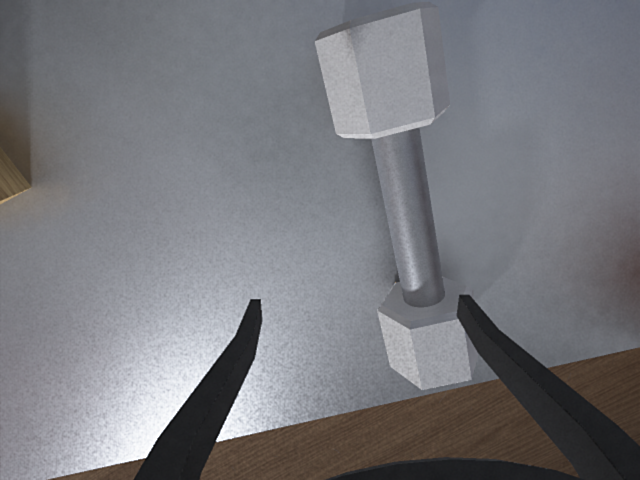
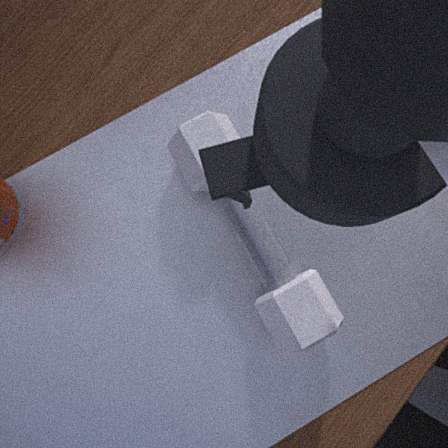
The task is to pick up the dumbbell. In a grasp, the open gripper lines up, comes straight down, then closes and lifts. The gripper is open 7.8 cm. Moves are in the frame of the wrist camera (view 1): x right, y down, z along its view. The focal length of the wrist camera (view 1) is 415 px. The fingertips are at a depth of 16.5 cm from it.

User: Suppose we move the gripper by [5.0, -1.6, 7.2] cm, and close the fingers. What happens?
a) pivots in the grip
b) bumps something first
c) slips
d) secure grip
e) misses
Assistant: a
